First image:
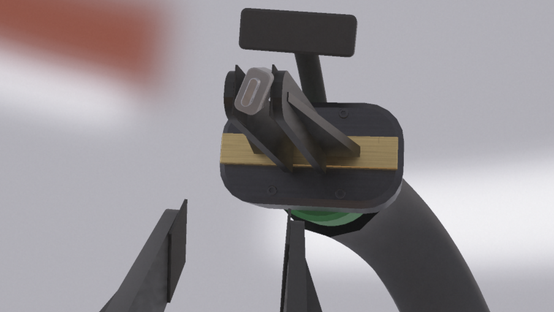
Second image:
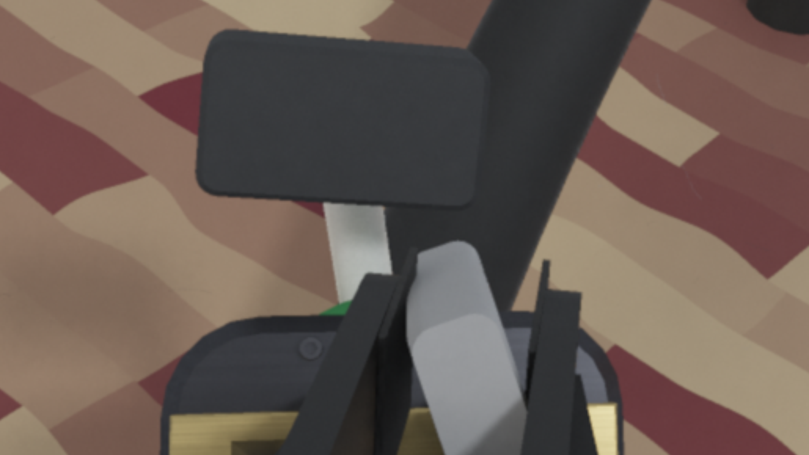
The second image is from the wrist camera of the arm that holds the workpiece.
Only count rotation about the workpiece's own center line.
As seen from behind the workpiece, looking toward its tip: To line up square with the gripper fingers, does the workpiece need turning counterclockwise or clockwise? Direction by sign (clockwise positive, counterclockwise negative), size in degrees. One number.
23.3

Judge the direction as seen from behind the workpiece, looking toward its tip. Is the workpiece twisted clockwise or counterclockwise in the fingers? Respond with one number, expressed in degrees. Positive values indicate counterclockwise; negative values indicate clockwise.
23.3

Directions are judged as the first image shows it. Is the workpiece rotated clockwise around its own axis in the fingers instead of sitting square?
Yes

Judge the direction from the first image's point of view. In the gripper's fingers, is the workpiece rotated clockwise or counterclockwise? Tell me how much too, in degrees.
Clockwise, 23.3°
